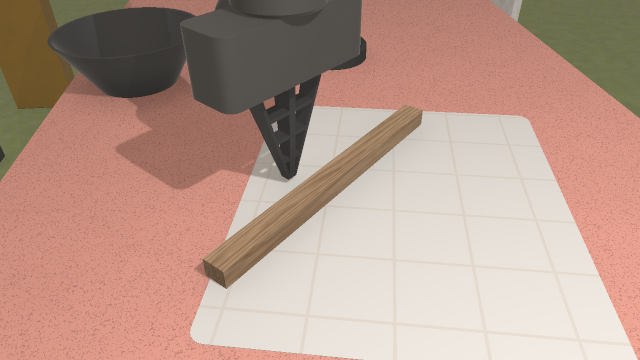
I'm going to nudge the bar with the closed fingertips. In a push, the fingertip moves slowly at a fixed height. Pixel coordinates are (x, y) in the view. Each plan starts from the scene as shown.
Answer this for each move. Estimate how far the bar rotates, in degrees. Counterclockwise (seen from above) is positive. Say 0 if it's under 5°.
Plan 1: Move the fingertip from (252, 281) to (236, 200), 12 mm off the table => -21
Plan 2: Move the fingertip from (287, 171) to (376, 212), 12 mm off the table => 28
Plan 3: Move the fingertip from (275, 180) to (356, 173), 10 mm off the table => 0
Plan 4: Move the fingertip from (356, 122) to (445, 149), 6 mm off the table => -24
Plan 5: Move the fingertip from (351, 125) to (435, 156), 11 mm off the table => -26
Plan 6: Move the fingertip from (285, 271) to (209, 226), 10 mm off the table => -17
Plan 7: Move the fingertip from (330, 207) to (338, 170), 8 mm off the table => 0
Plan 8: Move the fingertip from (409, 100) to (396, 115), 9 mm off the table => 0
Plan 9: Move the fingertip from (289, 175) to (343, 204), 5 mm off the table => 16
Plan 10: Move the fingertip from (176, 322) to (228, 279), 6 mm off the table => 0
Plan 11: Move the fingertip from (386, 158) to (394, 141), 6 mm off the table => 0
